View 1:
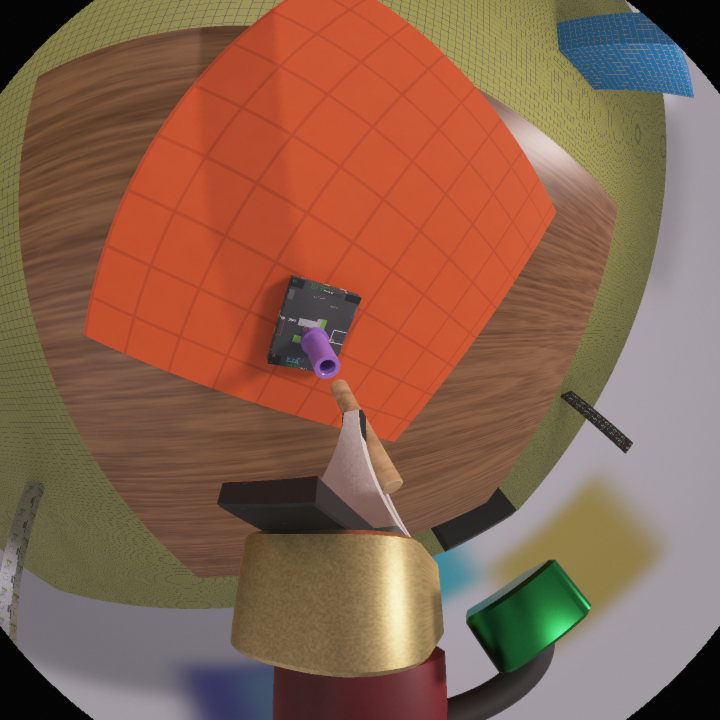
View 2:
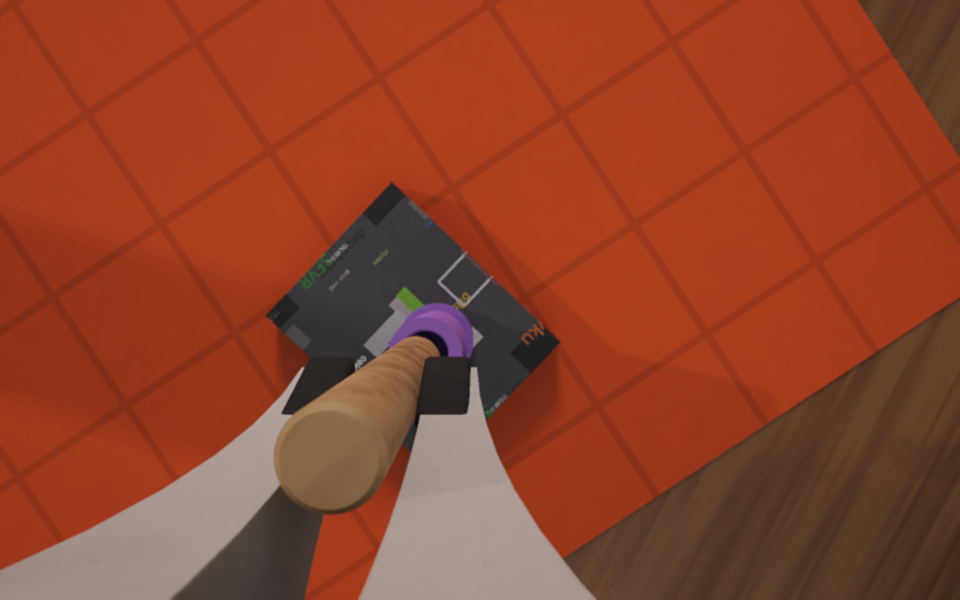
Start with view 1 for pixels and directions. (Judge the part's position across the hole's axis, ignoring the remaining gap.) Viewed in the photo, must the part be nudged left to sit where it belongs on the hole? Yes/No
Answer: Yes
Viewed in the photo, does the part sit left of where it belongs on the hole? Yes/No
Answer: No
